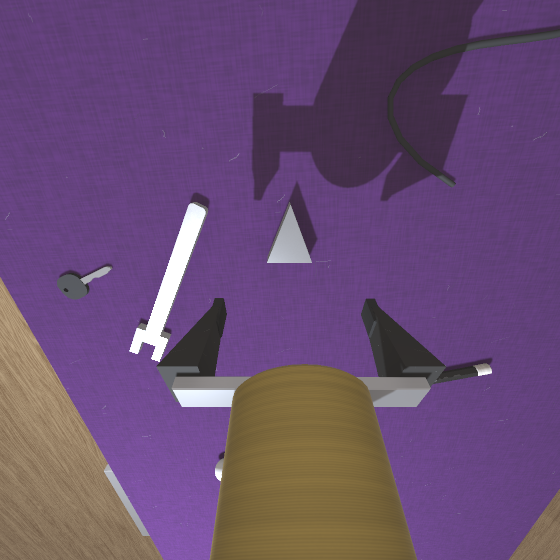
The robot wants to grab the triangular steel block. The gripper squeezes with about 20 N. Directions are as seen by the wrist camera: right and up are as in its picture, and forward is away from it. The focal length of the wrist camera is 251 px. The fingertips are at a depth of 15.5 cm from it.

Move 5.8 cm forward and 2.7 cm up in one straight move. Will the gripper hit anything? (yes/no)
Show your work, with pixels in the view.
Path of the gripper's tip: (294, 306) to (290, 267)
Height above the table: 7.1 cm to 0.7 cm
Nothing is in the way.
Answer: no

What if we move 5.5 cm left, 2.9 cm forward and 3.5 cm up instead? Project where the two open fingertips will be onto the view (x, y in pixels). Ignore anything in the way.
(159, 254) and (275, 254)

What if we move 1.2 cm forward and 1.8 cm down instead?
(229, 331) and (356, 331)

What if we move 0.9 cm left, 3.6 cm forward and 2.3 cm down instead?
(223, 331) and (335, 331)

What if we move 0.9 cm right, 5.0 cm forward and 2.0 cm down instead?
(249, 324) and (353, 324)

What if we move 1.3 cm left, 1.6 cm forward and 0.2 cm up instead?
(211, 300) and (336, 300)

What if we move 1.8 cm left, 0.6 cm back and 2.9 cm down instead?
(192, 355) and (335, 355)

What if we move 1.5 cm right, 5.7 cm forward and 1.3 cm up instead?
(257, 283) and (358, 283)

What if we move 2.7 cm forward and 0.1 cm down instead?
(233, 303) and (350, 303)
